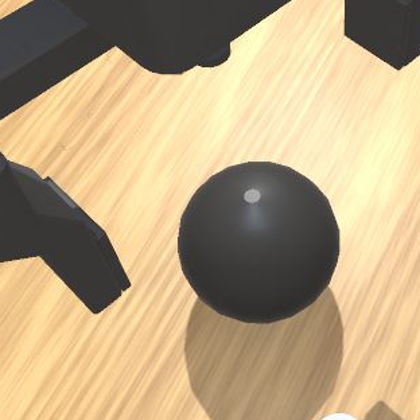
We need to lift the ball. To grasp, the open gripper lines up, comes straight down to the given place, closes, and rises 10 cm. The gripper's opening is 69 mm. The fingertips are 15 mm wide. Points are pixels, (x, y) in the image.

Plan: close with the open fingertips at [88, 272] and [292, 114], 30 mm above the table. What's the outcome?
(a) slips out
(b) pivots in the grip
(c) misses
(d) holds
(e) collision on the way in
a
